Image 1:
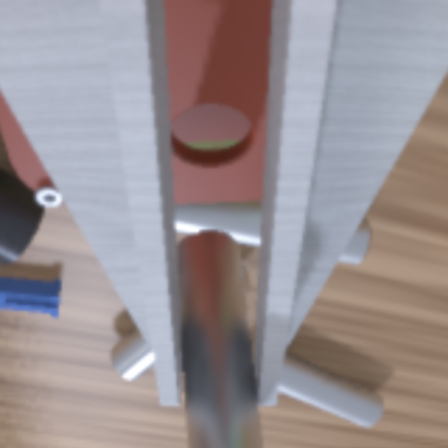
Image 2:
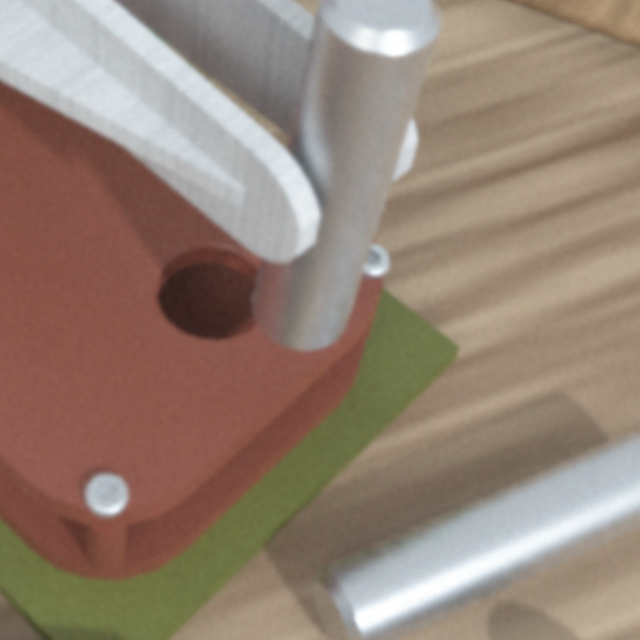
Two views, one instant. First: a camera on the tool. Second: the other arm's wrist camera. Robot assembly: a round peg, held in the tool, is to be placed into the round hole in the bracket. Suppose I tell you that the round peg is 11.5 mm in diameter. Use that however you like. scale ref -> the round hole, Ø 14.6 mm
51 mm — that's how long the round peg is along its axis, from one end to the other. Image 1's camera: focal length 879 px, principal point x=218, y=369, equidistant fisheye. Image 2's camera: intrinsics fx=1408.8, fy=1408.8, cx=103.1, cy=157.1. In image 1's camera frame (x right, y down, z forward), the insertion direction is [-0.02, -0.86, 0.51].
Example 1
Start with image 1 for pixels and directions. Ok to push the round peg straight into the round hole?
Not yet. Swing the round peg's back end 4° left, pivoting on its tip. Move the round peg 14.8 mm toward the camera. Then push it straight in.

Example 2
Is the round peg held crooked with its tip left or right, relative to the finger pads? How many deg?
left, 5°
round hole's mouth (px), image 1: x=210, y=136
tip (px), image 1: x=206, y=245
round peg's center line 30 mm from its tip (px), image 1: x=220, y=393
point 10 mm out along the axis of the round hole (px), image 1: x=211, y=178
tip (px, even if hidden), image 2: x=297, y=316
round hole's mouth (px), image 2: x=212, y=290
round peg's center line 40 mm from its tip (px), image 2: x=360, y=82
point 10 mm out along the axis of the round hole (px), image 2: x=216, y=245
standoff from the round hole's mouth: 12.1 mm
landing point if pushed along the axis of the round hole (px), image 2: x=287, y=368
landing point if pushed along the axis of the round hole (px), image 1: x=206, y=194
